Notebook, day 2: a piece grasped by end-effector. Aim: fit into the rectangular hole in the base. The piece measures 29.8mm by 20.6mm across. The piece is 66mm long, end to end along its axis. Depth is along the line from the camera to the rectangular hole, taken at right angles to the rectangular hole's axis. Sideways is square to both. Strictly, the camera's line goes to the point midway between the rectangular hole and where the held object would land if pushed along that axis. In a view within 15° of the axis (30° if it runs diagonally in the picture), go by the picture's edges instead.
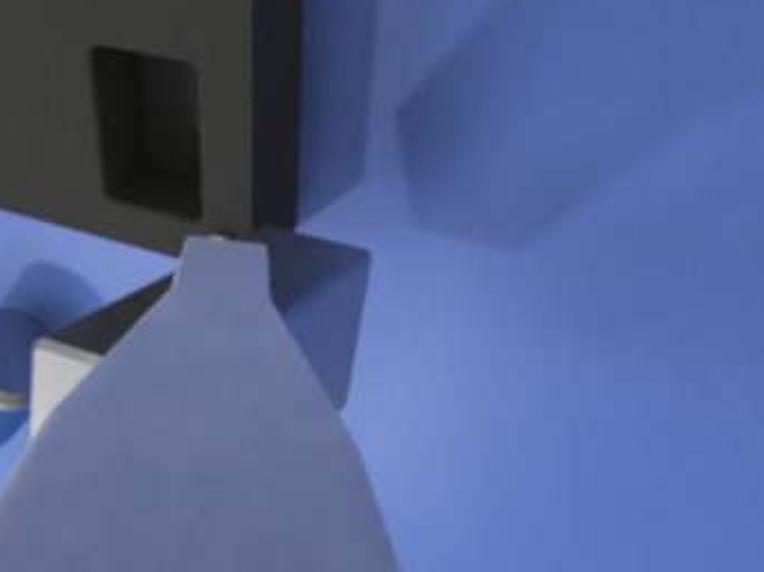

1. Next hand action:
Tilt the piece's tail end 9° toward the bottom of the picture and 14° to the far side, pivoting on its tip. Shift the piece 42.3 mm toward the top of the picture and 1.5 mm to the far side. Then slide it straight in.
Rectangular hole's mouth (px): (146, 136)
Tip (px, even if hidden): (304, 316)
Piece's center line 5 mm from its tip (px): (294, 325)
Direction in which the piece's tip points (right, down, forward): [0.41, -0.26, 0.87]
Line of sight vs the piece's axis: 27°
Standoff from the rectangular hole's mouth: 5.7 mm
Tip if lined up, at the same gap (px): (129, 149)
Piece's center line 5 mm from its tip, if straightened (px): (293, 332)
